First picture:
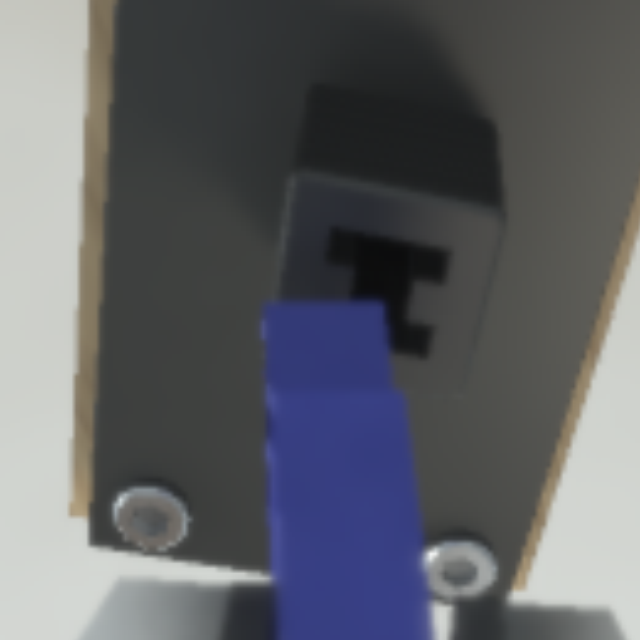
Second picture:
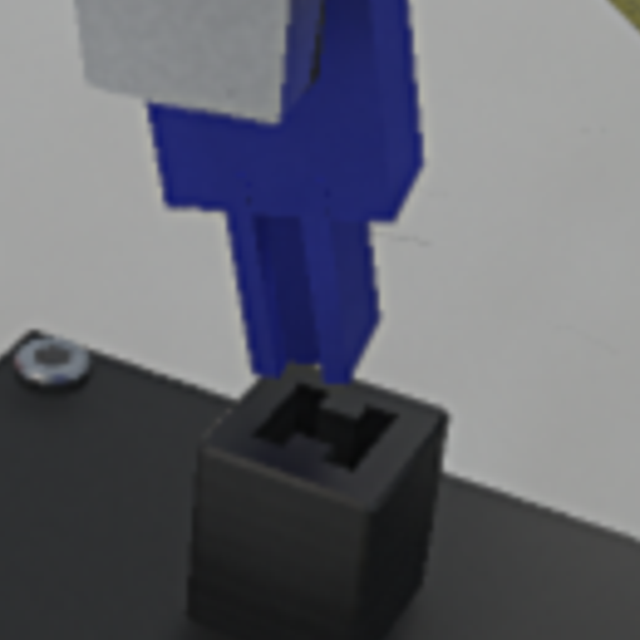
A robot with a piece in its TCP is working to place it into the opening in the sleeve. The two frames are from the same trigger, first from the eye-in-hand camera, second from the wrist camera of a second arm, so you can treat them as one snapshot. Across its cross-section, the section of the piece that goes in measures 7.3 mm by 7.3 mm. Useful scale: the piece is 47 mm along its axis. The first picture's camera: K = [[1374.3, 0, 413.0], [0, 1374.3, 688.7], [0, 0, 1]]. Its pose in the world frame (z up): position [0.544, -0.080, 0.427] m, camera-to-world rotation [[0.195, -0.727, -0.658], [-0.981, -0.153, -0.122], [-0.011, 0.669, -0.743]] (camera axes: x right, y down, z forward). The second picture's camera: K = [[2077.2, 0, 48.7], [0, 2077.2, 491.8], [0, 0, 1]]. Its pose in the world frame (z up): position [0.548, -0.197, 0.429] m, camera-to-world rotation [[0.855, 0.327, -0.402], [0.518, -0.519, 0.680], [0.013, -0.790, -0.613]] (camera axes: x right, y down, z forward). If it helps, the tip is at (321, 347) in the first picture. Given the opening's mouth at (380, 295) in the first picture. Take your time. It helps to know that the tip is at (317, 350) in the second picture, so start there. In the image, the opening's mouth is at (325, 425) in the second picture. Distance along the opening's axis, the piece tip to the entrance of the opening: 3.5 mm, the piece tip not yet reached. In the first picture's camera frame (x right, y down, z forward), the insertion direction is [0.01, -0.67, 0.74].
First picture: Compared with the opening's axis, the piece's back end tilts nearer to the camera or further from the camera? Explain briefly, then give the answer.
Tip at (321, 347)
20 mm back along its center line: (339, 581)
If it were straight, that would be at (298, 531)
The difference has a component of 50.7 px further from the camera
At about 14.94 px/mm, that's 50.7 / 14.94 = 3.4 mm
Its back end leans asin(3.4 / 20) = 10° that way, so its tip points nearer to the camera
Answer: further

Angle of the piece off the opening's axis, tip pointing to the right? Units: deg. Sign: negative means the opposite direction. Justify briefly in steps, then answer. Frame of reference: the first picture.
Tip at (321, 347)
20 mm back along its center line: (339, 581)
If it were straight, that would be at (298, 531)
The difference has a component of 45.3 px to the right
At about 18.63 px/mm, that's 45.3 / 18.63 = 2.4 mm
Its back end leans asin(2.4 / 20) = 7° that way, so its tip points to the left
Answer: -7

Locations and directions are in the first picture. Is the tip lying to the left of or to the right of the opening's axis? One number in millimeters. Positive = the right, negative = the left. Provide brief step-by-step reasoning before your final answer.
Tip at (321, 347), opening at (380, 295)
Gap along the axis ≈ 3.5 mm
Pushed straight in, it lands at (325, 321)
Its miss has a component of 53.1 px to the left
Scale that way ≈ 15.41 px/mm
Offset = 53.1 / 15.41 = 3.4 mm
Answer: -3.4

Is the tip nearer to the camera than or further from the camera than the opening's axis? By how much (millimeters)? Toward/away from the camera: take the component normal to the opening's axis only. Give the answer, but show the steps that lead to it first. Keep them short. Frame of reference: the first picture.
The first picture: tip at (321, 347), opening at (380, 295)
The second picture: tip at (317, 350), opening at (325, 425)
Let g be the gap along the axis, d the offset away from the first picture's camera, and s the offset to the right in the first picture
s ≈ -3.4 mm
In the first picture it looks 3.5 mm out along the axis: 0.44 g + 0.9 d + 0.04 s = 3.5
In the second picture it looks 5.2 mm out along the axis: 0.81 g + 0.17 d - 0.56 s = 5.2
Solving: g = 3.6 mm, d = 2.3 mm
Answer: 2.3 mm further
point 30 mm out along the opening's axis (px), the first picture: (362, 577)
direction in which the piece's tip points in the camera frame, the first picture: [-0.09, -0.79, 0.61]
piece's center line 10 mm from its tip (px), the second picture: (300, 232)
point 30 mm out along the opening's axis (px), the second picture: (372, 29)
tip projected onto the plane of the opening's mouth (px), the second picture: (312, 391)

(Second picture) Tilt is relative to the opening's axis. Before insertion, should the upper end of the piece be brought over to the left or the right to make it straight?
right
